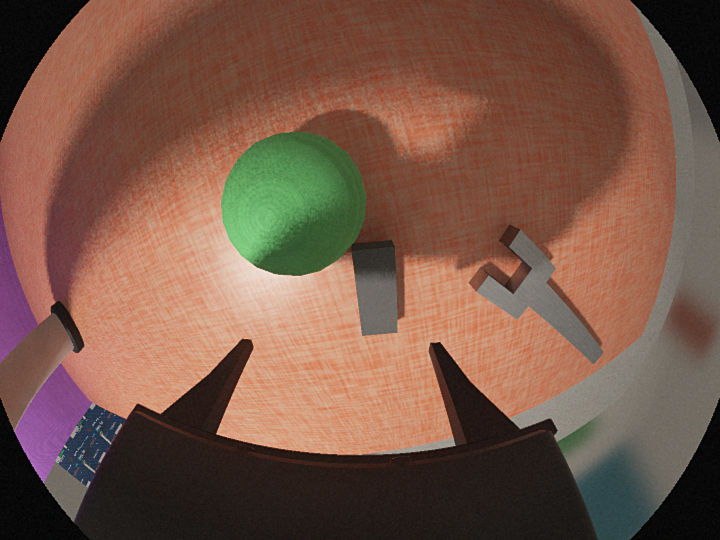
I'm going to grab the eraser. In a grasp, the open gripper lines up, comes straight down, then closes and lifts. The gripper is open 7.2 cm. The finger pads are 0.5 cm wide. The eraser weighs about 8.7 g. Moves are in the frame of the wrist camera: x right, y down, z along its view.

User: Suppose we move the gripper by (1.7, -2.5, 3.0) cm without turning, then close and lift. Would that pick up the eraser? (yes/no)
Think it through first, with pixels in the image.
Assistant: Open fingertips: (306, 280) and (445, 280)
Their height above the table: 0.8 cm
Way in: clear.
The fingers overlap it by 0.3 cm from their tips.
Width at the pads: 2.0 cm
Once gripped, the pads press on it about 5° from head-on.
Weight: about 8.7 g
Center of mass: (376, 290), 0.7 cm horizontally from the middle of where it's gripped
The pads can hold that.
Answer: yes
